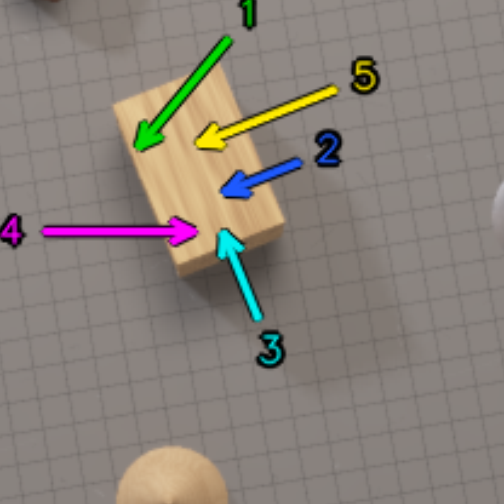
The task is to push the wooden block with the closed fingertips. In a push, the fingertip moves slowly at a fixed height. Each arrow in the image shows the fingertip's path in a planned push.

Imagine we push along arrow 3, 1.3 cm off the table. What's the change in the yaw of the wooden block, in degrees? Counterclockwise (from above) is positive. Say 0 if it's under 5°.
0
